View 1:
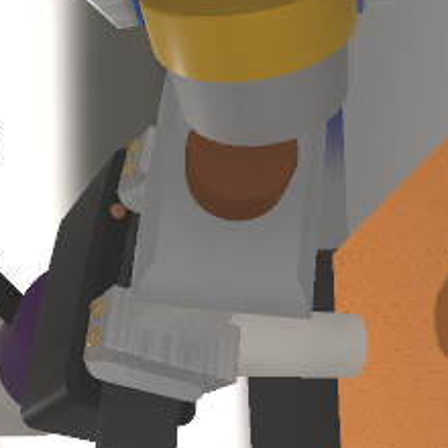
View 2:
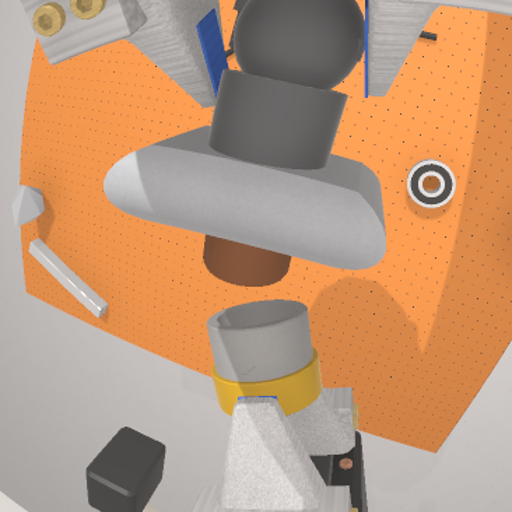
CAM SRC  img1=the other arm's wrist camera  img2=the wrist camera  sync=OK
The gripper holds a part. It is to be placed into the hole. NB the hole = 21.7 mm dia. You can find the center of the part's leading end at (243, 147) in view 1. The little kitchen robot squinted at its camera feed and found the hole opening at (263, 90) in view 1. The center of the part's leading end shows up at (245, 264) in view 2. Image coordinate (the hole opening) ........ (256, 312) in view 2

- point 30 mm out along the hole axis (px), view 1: (282, 203)
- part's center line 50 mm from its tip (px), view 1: (225, 220)
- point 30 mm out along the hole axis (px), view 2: (242, 199)
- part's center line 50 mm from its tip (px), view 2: (293, 54)
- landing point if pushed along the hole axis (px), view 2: (253, 319)
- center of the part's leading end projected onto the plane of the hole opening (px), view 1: (230, 89)
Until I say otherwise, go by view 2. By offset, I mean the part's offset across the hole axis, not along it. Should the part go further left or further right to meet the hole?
right
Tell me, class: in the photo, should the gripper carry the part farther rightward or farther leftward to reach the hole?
It should carry it farther rightward.
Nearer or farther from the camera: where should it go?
farther
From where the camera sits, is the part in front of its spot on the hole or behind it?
in front
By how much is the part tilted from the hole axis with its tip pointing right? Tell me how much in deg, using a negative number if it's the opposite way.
-14.8
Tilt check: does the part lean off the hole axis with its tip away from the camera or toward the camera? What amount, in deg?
away, 22.8°
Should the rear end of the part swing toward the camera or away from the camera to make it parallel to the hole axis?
away
